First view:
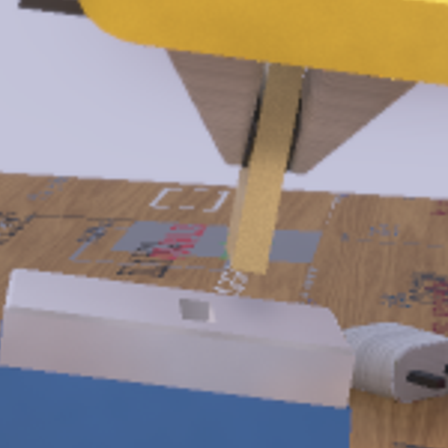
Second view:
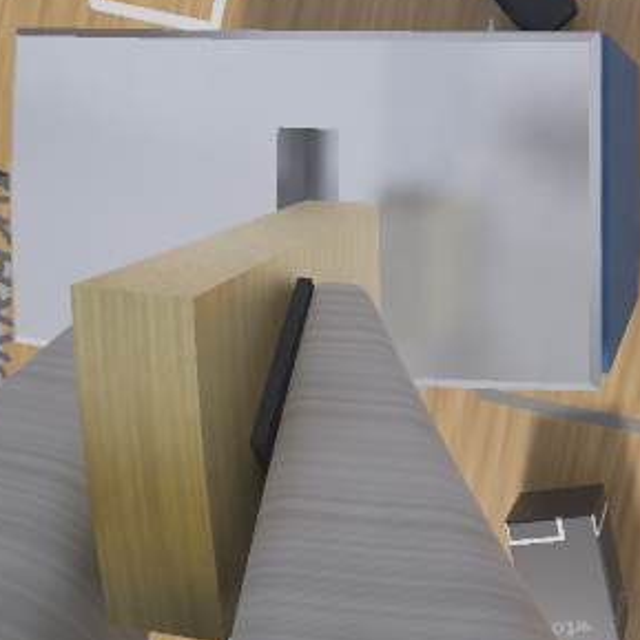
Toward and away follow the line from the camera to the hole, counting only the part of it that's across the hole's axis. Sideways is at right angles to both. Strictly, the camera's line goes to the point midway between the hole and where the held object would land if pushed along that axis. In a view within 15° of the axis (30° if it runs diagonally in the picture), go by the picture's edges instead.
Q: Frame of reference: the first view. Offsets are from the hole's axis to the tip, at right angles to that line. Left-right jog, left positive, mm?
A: 10.6 mm

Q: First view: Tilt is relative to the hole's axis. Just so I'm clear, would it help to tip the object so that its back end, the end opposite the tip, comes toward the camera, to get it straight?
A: No

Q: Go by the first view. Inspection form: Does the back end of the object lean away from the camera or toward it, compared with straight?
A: The back end leans 2.0° toward the camera.

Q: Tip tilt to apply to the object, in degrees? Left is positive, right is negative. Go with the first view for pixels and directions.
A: -1.9°

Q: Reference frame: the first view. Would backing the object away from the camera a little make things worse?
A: No

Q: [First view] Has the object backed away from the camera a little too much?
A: No
